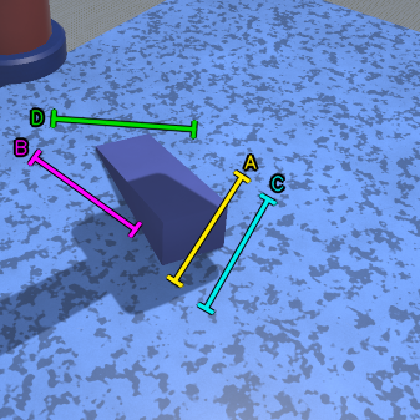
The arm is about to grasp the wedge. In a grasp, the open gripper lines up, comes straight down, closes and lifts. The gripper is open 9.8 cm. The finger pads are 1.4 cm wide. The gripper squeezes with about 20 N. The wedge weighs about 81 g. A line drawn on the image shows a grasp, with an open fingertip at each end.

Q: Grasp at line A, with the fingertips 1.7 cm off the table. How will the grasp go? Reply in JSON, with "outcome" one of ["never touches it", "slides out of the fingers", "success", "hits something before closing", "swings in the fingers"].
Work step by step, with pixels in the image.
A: Open fingertips: [174, 281] and [241, 176]
Way in: clear.
The fingers overlap it by 1.7 cm from their tips.
They meet a corner or a slope.
That's too steep for friction to hold.
Answer: {"outcome": "slides out of the fingers"}
